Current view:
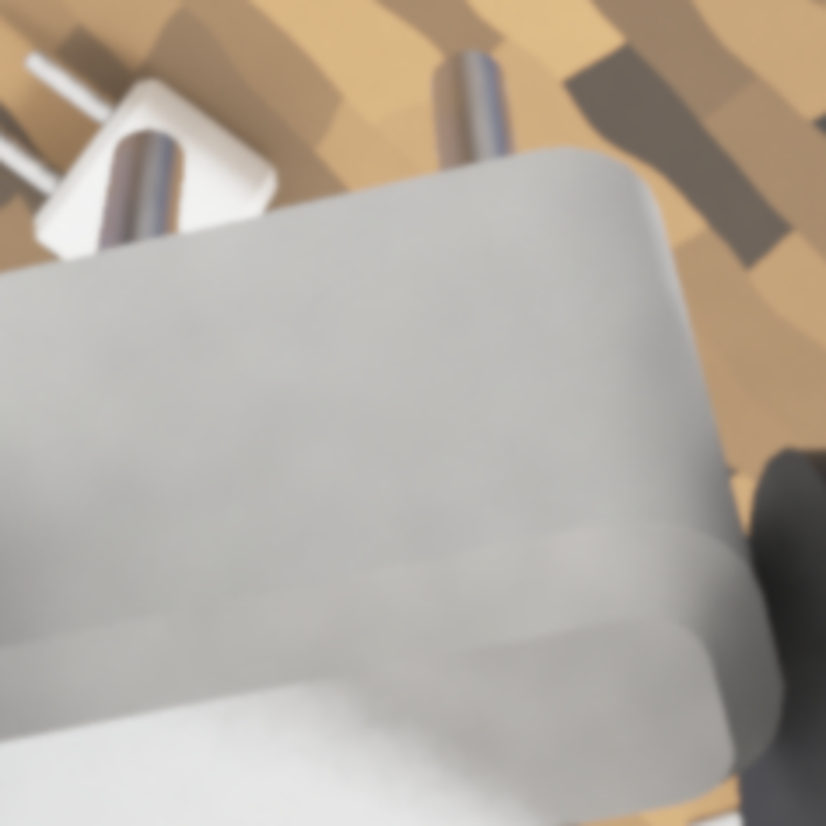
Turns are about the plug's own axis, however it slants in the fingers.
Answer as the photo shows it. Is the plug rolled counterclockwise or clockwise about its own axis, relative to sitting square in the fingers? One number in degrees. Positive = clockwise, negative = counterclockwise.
-16

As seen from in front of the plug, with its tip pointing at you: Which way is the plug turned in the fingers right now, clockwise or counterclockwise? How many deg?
Clockwise, 16 degrees

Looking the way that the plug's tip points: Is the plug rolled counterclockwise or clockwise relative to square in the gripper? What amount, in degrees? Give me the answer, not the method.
Counterclockwise, 16 degrees
